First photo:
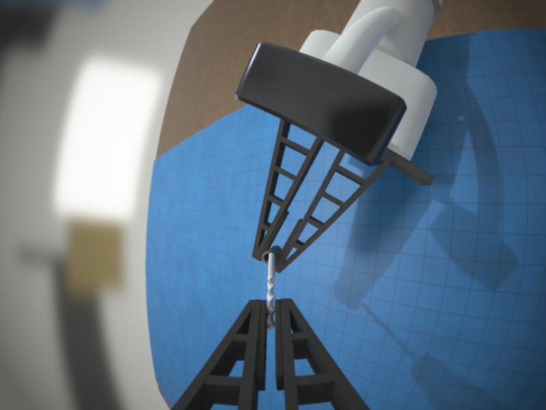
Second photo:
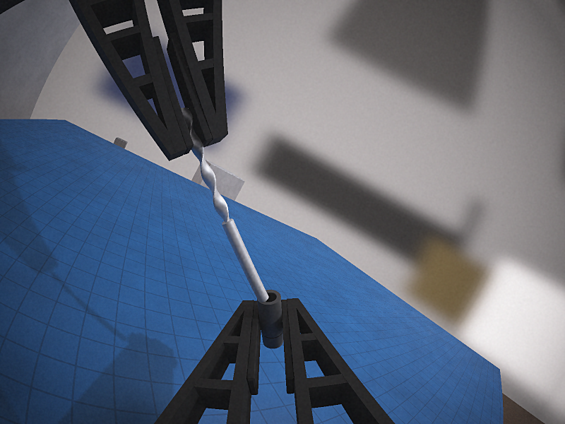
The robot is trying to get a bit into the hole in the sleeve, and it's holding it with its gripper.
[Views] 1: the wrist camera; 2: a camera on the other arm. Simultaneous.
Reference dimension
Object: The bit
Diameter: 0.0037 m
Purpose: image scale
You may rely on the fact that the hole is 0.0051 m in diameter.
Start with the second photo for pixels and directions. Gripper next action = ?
Tilt the bit's back end 17.5° right and 6.9° toward the camera, pivoting on its leading end. Move the bit 0.002 m right and 0.003 m away from the camera. Then push it straight in.
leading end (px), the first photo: (271, 255)
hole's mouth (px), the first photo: (267, 257)
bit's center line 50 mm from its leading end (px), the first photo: (271, 306)
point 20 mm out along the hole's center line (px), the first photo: (258, 265)
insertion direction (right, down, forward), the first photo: [0.23, 0.01, 0.97]
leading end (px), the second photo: (263, 299)
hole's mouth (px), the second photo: (268, 296)
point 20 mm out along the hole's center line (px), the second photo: (264, 244)
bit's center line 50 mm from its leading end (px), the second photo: (198, 149)
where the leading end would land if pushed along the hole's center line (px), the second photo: (264, 303)
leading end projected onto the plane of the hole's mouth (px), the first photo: (272, 254)
